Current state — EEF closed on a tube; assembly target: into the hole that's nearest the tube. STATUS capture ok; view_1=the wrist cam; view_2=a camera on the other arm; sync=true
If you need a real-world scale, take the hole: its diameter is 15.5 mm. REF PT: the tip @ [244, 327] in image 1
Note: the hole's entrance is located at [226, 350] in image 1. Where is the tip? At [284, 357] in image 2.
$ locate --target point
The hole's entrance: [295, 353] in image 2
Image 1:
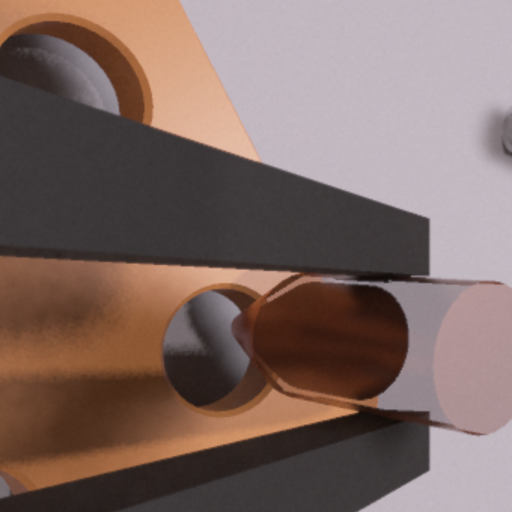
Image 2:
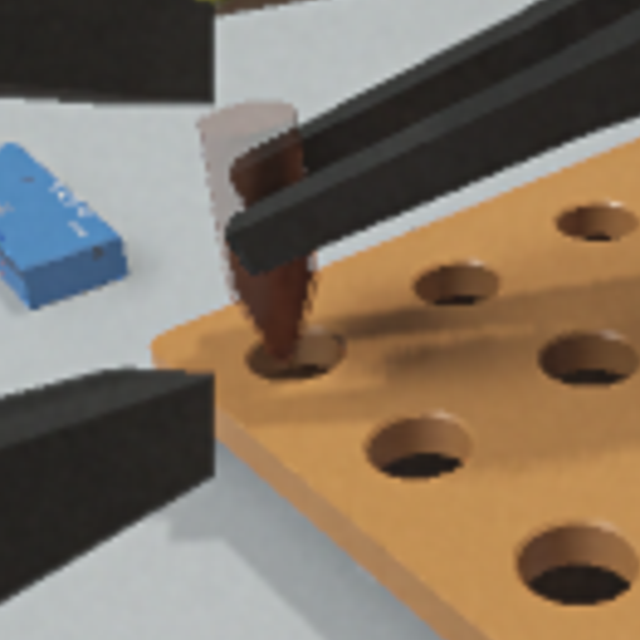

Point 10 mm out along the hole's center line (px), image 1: [272, 353]
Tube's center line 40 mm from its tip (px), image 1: [481, 357]
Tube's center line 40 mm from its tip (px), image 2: [248, 123]
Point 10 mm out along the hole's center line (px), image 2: [289, 299]
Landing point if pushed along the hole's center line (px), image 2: [285, 363]
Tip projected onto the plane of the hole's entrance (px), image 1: [239, 326]
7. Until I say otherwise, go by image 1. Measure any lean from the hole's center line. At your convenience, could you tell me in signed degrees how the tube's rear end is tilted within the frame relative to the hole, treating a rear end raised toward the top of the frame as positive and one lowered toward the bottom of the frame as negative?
-3°
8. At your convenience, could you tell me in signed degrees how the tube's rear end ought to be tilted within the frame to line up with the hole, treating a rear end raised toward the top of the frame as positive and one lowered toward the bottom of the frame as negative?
+3°
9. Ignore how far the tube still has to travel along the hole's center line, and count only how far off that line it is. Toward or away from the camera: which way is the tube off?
Away from the camera
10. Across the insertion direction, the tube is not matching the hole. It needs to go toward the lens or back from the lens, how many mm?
Toward the lens, 1.4 mm.
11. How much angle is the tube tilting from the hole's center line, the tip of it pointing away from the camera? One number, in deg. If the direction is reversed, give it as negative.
-2
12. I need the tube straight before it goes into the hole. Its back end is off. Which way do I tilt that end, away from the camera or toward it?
Toward the camera.
